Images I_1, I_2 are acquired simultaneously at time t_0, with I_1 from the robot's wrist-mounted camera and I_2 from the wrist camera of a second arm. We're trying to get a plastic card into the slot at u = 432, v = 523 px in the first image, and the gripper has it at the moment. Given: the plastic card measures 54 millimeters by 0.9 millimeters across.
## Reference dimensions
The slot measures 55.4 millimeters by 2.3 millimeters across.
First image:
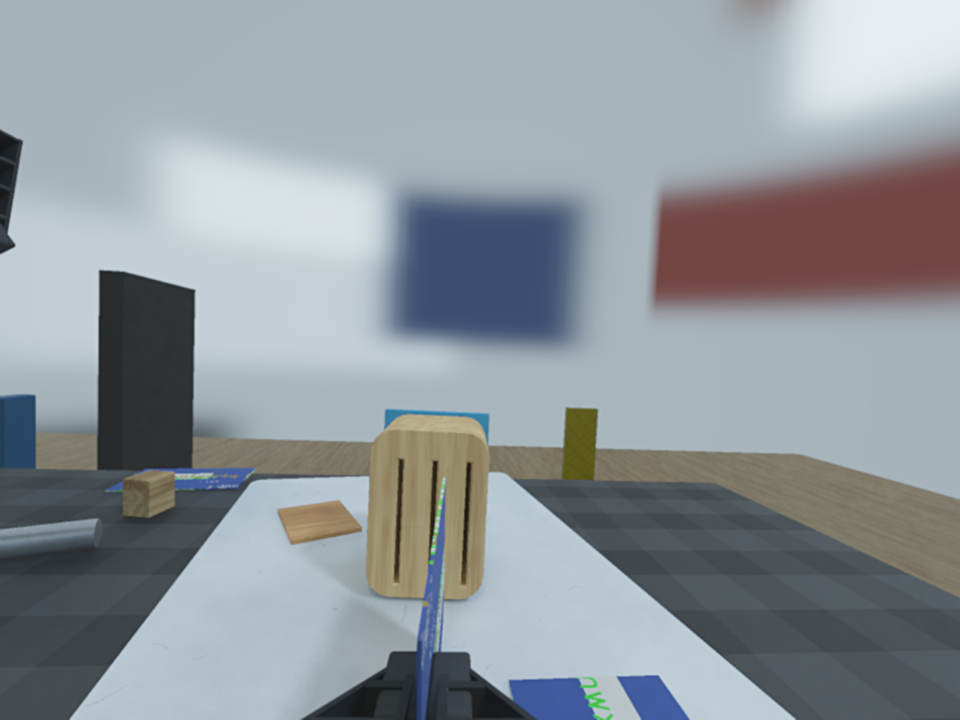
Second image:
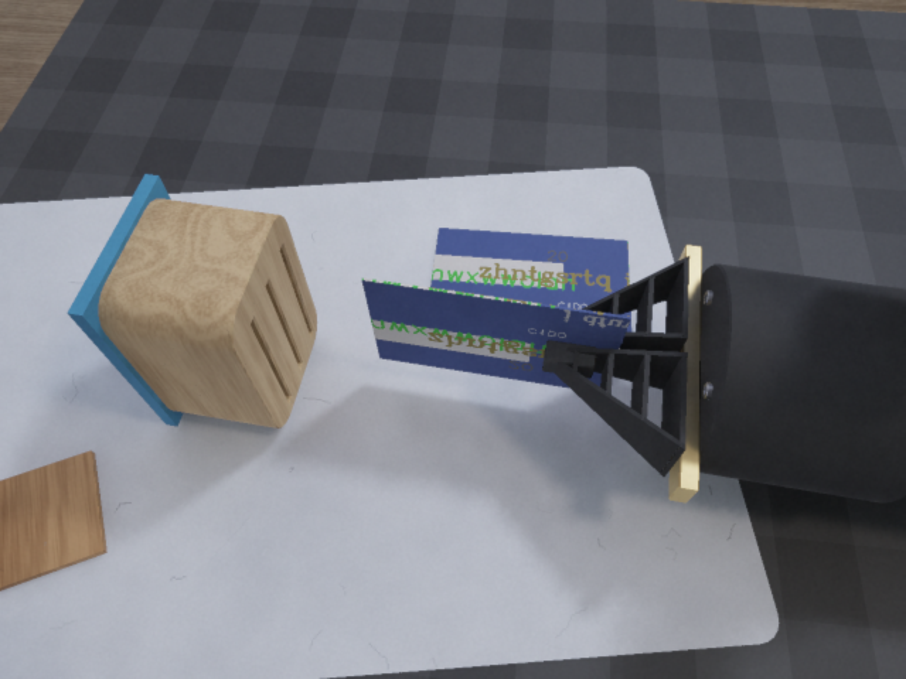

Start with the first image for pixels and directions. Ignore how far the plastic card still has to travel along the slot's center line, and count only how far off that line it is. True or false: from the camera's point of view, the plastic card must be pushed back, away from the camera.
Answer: True
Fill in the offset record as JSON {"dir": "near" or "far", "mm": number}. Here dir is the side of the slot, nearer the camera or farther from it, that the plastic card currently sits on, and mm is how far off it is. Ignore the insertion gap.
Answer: {"dir": "near", "mm": 4}
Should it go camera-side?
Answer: No.
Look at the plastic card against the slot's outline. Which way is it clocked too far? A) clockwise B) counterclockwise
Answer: B
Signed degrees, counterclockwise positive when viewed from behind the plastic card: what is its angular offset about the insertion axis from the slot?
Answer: +2
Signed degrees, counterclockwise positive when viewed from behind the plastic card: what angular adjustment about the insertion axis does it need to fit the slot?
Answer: -2
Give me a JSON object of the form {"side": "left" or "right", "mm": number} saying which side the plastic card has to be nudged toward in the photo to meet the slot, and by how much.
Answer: {"side": "left", "mm": 6}
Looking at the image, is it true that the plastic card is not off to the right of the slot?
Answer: No
